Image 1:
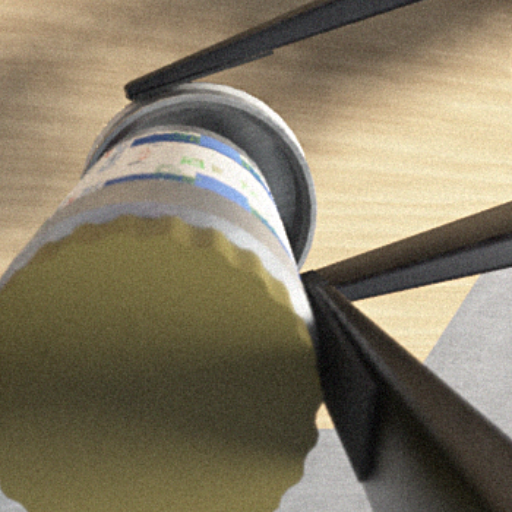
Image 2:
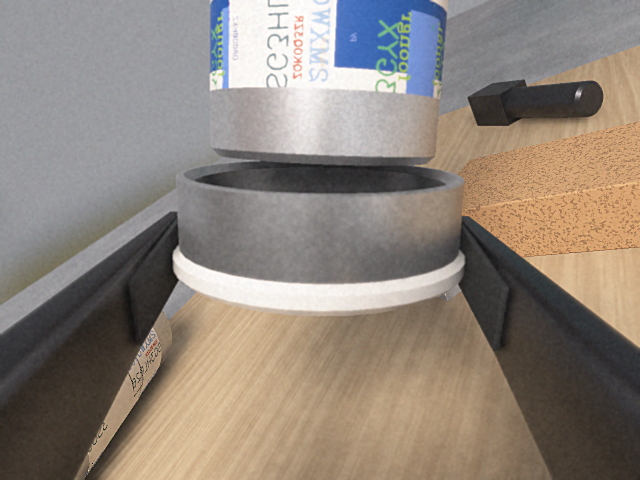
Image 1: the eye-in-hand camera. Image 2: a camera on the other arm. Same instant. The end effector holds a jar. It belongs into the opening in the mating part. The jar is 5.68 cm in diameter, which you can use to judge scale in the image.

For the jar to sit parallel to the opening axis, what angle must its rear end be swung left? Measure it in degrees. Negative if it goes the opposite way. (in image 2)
1.3
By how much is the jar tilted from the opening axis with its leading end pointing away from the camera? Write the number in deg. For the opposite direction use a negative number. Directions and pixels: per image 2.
-2.5
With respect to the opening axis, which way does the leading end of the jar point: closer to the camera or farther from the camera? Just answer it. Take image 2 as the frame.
Closer
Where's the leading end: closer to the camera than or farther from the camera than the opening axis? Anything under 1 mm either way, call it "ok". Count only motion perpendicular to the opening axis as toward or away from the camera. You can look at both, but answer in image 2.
Farther
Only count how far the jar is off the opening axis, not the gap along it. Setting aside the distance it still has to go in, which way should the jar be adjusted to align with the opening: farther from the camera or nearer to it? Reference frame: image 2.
Nearer
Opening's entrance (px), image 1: (196, 218)
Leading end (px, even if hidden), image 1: (174, 225)
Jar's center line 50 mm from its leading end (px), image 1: (164, 279)
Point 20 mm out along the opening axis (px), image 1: (198, 237)
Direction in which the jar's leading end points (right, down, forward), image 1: [0.08, -0.36, 0.93]
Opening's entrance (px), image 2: (320, 172)
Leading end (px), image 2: (322, 158)
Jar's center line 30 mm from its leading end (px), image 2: (327, 35)
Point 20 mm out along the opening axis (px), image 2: (321, 89)
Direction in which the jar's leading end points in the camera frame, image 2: [-0.04, 0.98, 0.20]
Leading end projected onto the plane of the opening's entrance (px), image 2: (322, 170)
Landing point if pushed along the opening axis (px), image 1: (174, 223)
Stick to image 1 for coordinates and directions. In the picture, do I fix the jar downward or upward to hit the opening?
Fix it upward in the picture.
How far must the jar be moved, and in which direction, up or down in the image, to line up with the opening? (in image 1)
1 mm up
